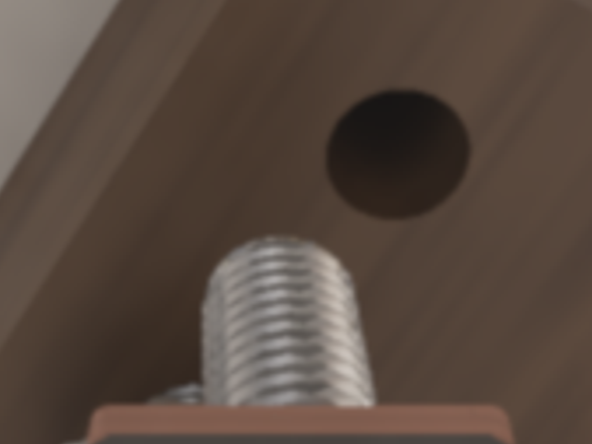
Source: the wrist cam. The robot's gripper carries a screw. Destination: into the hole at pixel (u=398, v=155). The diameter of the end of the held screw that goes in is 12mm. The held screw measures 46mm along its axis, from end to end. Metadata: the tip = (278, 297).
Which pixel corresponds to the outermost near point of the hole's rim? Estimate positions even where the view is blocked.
(386, 90)
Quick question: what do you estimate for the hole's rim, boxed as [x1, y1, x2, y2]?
[325, 89, 470, 219]
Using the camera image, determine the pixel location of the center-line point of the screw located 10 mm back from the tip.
(286, 376)
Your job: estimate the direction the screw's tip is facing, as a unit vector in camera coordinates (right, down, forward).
[-0.08, -0.30, 0.95]
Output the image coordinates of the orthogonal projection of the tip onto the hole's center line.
(422, 232)
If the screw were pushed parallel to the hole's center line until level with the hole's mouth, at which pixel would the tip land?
(269, 213)
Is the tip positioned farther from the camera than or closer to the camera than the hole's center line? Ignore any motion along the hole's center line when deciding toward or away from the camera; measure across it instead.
Farther
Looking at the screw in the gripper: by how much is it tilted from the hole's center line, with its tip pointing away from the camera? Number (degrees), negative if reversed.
0
